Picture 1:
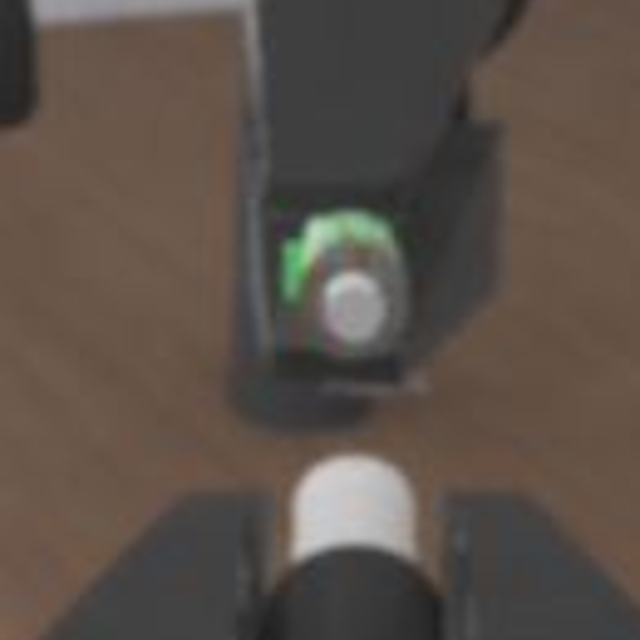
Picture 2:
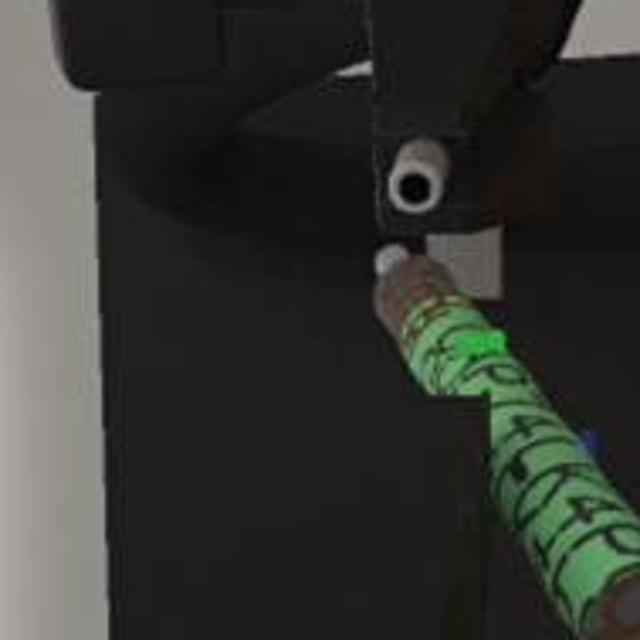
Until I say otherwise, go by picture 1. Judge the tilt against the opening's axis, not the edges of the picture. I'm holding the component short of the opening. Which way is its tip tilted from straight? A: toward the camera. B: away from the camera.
A
